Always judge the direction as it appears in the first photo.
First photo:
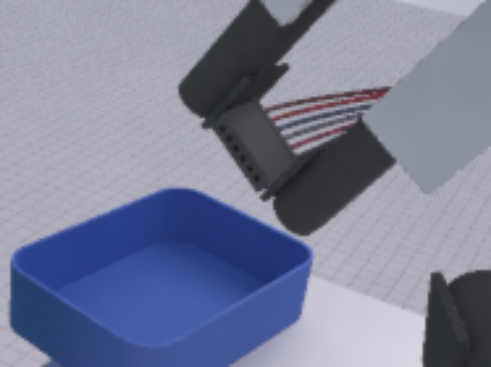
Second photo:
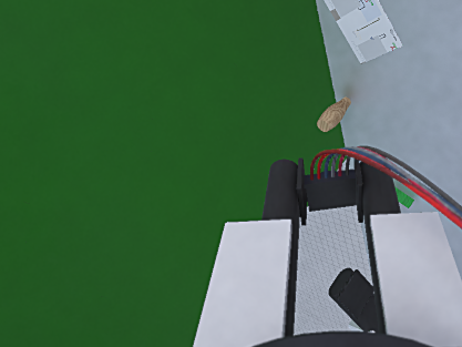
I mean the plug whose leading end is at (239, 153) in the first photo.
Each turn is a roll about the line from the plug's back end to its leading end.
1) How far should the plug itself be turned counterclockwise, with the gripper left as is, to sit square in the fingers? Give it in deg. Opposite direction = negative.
6
